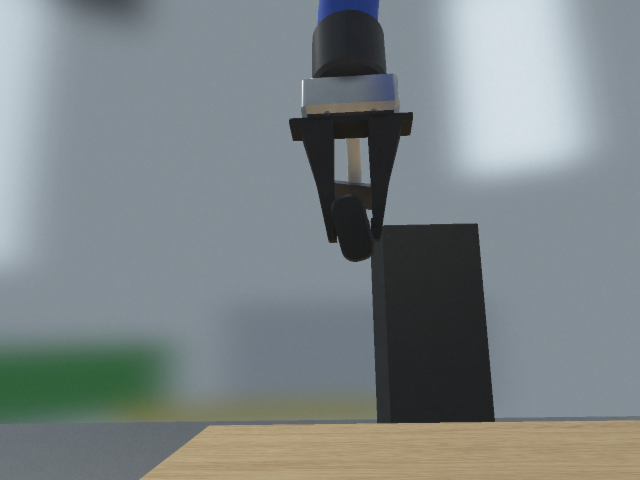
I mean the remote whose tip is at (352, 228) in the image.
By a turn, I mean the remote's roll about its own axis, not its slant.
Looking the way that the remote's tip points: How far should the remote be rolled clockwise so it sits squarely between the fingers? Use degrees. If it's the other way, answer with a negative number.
-13
